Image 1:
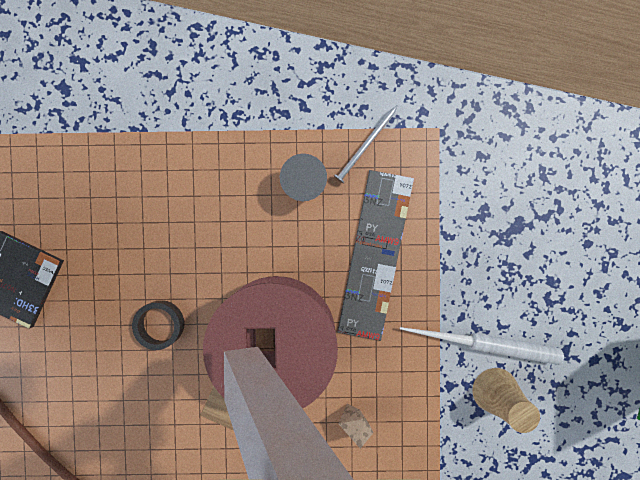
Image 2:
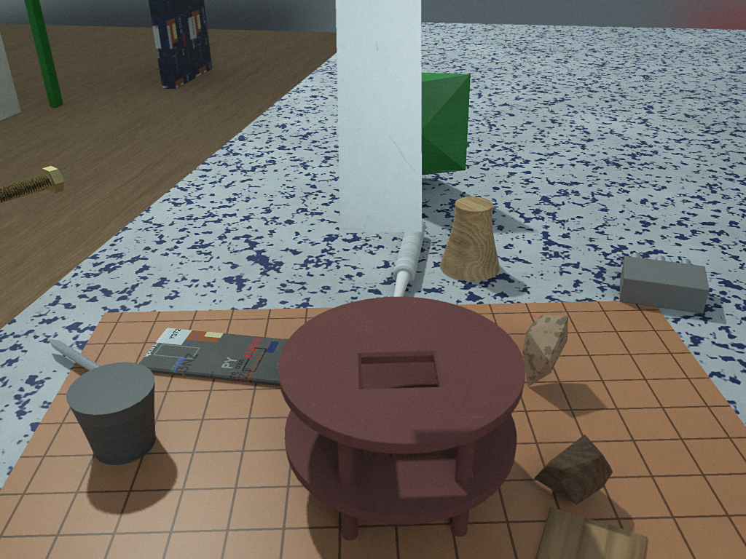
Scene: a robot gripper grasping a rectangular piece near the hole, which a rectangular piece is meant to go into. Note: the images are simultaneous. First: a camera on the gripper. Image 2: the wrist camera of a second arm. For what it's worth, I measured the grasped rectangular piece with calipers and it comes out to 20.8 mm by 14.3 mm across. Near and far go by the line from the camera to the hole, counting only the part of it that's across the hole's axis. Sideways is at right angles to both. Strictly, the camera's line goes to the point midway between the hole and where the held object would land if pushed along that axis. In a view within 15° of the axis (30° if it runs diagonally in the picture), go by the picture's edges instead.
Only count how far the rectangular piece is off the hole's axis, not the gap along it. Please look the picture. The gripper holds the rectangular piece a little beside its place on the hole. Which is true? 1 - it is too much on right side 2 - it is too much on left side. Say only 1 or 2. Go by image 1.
2

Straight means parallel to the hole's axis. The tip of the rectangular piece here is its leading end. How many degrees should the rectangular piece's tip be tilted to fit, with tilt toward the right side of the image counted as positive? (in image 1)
20°

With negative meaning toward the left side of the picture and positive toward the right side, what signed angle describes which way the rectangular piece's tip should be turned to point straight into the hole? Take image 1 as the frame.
+20°

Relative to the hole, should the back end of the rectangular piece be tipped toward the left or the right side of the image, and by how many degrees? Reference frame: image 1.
Toward the left side, 20 degrees

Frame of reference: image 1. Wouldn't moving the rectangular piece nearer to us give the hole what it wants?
No

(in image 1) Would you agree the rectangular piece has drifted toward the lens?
Yes
